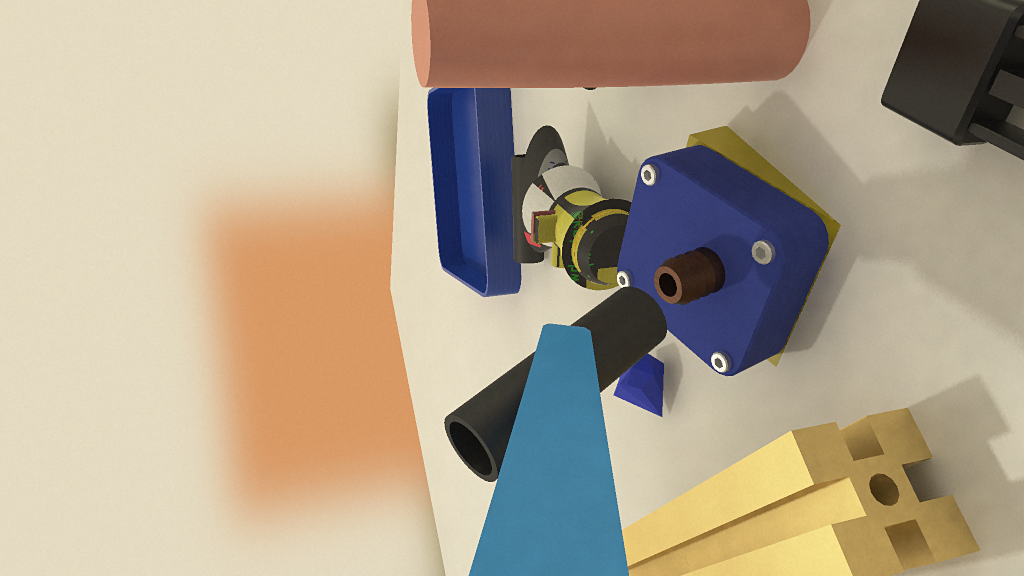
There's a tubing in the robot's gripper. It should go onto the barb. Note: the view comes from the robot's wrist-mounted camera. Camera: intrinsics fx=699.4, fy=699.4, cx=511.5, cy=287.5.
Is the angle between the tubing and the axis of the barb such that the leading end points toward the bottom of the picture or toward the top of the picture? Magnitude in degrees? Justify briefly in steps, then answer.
Leading end at [640, 315]
50 mm back along its center line: [486, 435]
If it were straight, that would be at [458, 388]
The difference has a component of 54.4 px toward the bottom of the picture
At about 4.95 px/mm, that's 54.4 / 4.95 = 11.0 mm
Its rear end leans asin(11.0 / 50) = 13° that way, so its leading end points toward the top of the picture
So: Up, 13°

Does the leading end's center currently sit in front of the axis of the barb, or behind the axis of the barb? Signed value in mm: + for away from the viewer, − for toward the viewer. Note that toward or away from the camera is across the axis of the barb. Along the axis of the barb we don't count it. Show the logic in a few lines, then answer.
Leading end at [640, 315], barb at [667, 284]
Gap along the axis ≈ 12.0 mm
Pushed straight on, it lands at [676, 300]
Its miss has a component of 2.2 px toward the viewer
Scale that way ≈ 2.67 px/mm
Offset = 2.2 / 2.67 = 0.8 mm
So: -0.8

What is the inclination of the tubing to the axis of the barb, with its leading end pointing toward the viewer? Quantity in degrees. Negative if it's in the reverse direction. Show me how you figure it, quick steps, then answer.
If it were straight, the tubing would be seen about 53° from end-on
It's seen about 52° from end-on
Its rear end leans 53 - 52 = 1° toward the viewer, so its leading end points away from the viewer
So: -1

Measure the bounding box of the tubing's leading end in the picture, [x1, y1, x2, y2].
[614, 286, 667, 343]

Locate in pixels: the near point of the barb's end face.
[679, 279]

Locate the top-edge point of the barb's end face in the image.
[660, 267]

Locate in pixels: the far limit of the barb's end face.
[656, 289]

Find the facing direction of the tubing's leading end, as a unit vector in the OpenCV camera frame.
[0.72, -0.47, 0.51]

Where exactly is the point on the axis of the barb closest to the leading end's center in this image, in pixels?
[631, 298]
